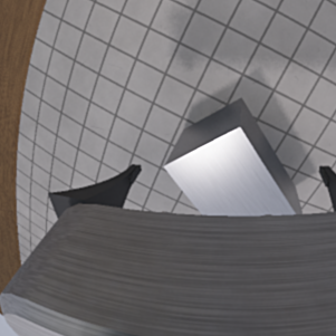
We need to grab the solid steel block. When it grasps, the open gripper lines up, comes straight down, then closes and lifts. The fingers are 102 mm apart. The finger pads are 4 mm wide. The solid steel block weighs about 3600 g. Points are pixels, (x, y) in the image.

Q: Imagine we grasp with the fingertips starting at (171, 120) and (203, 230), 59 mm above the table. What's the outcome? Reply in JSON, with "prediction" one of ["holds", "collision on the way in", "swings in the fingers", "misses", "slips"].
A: {"prediction": "slips"}
